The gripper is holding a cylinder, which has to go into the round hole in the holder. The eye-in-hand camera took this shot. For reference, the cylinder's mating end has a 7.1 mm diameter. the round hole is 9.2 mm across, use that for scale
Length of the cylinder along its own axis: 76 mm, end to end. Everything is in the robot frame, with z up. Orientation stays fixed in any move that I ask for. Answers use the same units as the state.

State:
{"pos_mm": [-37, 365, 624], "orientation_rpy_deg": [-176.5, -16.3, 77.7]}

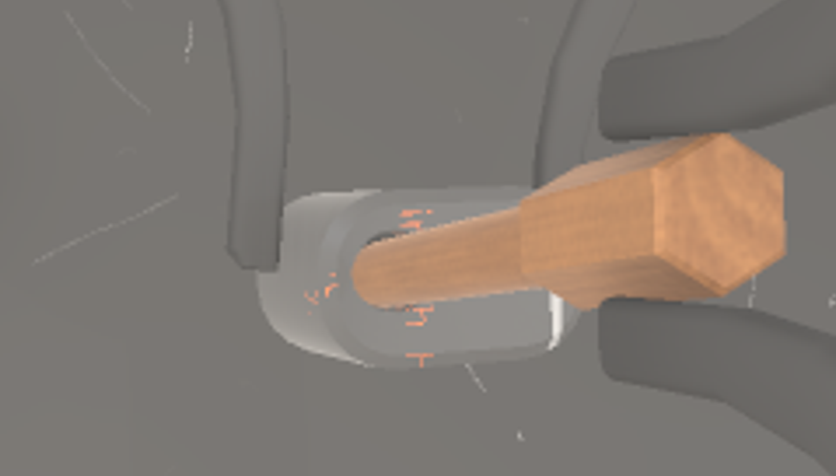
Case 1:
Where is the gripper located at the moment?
[-37, 365, 624]
